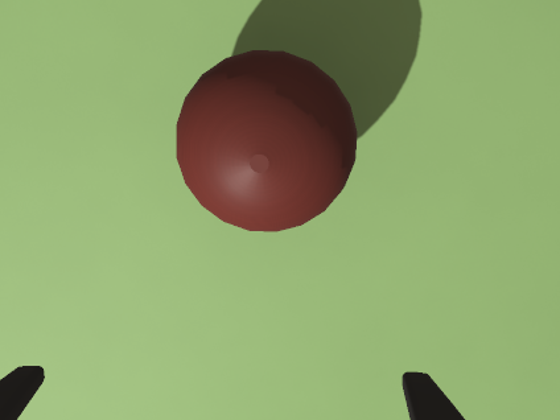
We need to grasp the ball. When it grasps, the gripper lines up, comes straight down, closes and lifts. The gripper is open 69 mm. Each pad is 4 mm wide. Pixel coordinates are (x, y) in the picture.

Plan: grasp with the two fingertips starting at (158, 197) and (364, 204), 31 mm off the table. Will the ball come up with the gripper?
No.
